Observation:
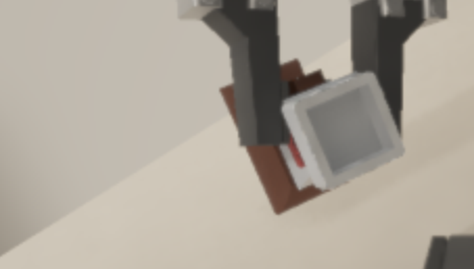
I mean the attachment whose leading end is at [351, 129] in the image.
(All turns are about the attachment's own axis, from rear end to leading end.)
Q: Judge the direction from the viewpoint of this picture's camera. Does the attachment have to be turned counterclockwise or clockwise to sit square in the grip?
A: Clockwise
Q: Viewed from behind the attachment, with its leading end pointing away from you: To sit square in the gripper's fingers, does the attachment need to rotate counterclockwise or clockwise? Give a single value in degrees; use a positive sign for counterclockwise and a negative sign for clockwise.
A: 22
